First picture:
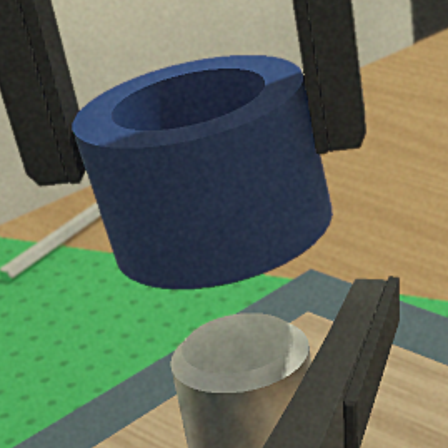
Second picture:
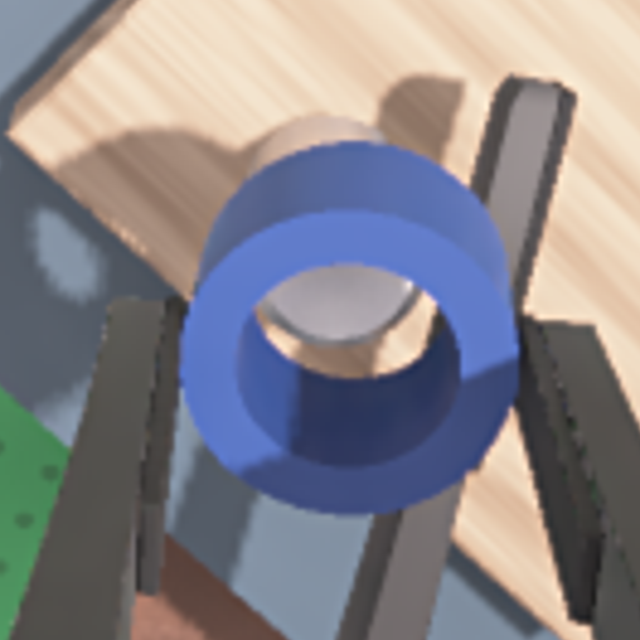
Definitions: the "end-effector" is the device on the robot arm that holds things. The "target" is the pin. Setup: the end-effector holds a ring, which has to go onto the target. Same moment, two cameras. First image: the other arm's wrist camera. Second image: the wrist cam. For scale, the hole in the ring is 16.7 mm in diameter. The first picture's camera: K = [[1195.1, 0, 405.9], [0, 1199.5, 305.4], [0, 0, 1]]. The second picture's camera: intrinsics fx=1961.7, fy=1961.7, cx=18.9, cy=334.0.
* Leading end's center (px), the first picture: [225, 234]
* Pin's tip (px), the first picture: [238, 342]
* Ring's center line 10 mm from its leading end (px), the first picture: [203, 153]
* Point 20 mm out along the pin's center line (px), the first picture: [211, 184]
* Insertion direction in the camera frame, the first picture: [0.07, 0.86, 0.51]
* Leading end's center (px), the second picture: [351, 285]
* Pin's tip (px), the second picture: [339, 271]
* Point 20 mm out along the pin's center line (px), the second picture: [355, 365]
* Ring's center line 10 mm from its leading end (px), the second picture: [348, 333]
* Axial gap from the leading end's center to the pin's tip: 12 mm
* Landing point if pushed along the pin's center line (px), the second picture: [342, 232]
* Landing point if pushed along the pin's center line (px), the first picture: [240, 325]
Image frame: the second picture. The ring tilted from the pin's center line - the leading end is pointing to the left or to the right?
Right
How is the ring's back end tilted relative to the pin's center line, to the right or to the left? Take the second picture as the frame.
Left
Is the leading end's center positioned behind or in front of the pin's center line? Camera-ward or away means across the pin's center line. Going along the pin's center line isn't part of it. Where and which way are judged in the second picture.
In front
